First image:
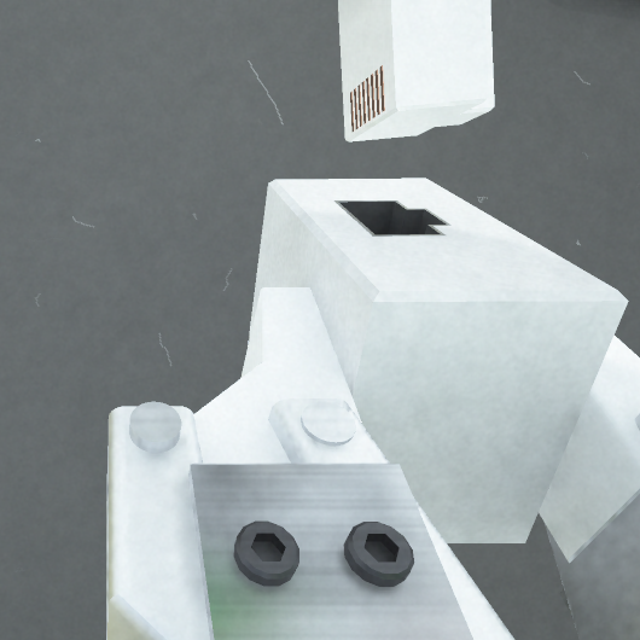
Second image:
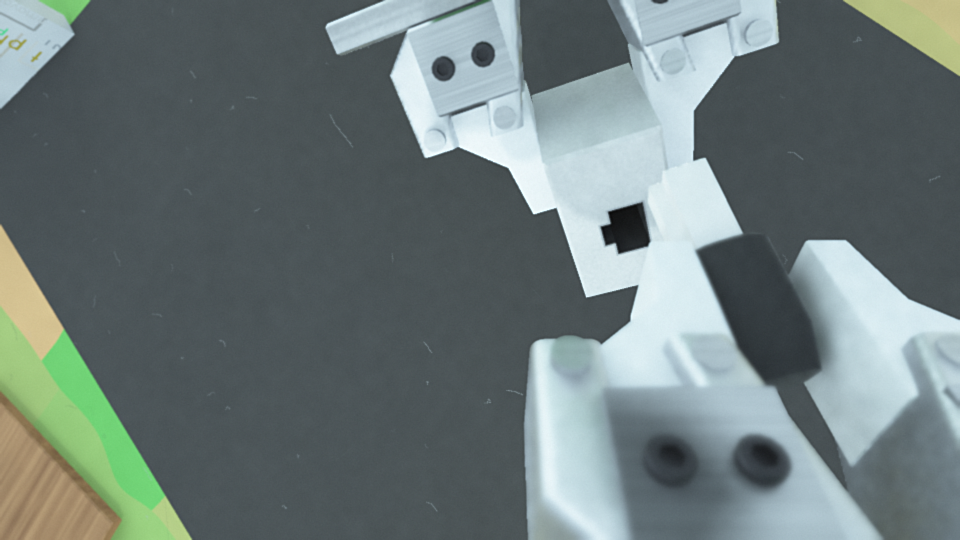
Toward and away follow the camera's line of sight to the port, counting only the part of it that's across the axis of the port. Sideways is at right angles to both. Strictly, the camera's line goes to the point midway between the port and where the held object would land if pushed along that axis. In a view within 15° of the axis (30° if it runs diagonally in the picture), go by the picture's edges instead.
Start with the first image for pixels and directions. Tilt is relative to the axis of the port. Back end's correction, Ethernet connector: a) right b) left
a
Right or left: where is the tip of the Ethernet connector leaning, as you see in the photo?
right
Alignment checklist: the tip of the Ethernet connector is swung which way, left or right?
right
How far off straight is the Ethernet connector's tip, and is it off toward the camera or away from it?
20°, toward the camera
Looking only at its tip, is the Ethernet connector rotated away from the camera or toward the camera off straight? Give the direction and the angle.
Toward the camera, 20°
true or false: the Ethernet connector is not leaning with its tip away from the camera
true
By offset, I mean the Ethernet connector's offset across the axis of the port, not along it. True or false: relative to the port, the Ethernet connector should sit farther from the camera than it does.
True
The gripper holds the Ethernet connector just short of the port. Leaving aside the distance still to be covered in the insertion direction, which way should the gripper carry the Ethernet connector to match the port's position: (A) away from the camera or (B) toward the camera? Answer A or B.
A
